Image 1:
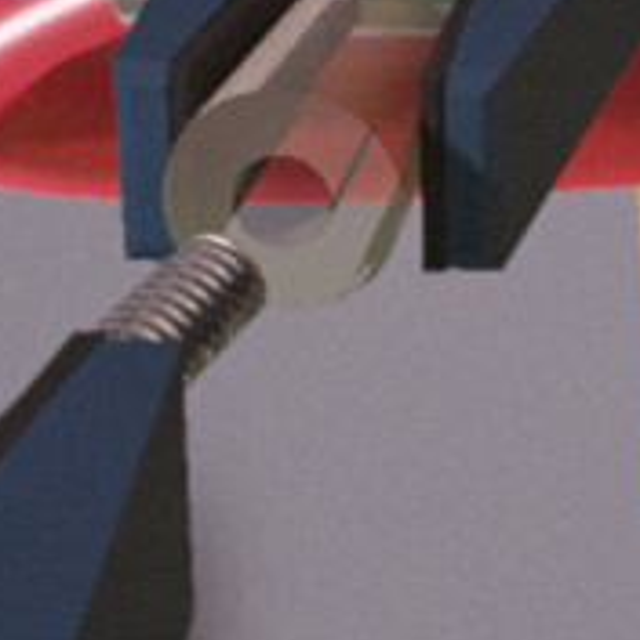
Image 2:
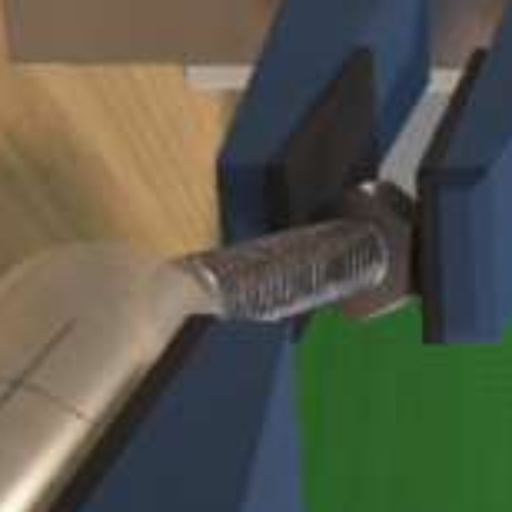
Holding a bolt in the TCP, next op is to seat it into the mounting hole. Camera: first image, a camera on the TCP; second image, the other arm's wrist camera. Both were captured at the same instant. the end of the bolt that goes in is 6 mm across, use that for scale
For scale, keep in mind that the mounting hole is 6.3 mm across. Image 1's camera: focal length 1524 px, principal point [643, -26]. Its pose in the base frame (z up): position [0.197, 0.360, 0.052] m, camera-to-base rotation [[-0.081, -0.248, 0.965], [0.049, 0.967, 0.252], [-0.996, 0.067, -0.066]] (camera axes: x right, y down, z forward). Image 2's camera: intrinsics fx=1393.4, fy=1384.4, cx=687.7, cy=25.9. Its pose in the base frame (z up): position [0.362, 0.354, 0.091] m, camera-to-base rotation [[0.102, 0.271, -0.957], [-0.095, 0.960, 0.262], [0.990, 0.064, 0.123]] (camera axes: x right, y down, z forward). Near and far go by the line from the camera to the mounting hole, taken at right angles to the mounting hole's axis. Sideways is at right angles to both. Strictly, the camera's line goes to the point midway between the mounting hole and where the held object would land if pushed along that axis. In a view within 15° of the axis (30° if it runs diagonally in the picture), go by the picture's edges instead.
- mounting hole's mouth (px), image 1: [282, 202]
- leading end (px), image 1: [226, 273]
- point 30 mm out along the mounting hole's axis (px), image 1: [111, 477]
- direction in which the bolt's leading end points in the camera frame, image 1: [0.38, -0.44, 0.81]
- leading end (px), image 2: [179, 303]
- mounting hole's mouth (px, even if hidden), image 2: [107, 362]
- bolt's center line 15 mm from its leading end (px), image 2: [321, 264]
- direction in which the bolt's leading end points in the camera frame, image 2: [-0.35, 0.01, -0.94]
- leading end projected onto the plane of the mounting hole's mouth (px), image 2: [126, 372]
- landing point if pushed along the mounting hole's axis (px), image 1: [265, 211]
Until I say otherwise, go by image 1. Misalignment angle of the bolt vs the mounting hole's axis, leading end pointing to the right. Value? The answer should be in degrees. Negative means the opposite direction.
22
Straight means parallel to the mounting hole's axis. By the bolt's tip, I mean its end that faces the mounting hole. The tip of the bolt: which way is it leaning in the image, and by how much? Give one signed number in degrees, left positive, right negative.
-22°
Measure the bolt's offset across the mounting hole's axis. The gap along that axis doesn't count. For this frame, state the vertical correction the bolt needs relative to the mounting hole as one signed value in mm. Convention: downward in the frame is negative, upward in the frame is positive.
+1 mm
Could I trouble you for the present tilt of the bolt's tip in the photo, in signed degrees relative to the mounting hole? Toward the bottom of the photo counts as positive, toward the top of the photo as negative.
-13°
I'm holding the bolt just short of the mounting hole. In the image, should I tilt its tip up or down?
Down
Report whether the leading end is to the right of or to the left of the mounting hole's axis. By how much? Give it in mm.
left, 1 mm
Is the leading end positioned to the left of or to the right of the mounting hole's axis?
left
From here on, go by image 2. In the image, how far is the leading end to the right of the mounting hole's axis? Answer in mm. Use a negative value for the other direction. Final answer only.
1
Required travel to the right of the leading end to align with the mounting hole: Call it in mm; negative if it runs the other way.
-1
